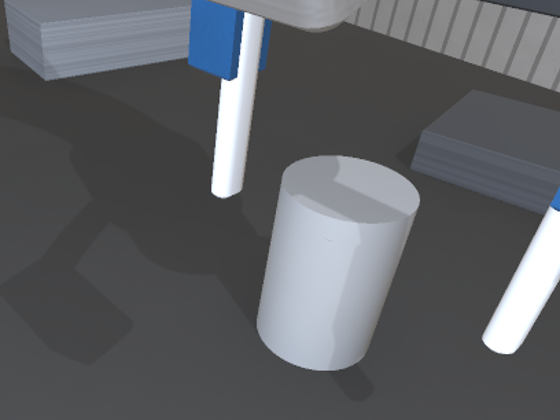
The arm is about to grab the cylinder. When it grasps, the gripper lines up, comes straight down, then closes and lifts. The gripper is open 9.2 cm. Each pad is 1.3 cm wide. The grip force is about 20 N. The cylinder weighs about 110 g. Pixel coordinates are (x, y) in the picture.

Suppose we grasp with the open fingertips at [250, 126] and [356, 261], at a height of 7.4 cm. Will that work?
No
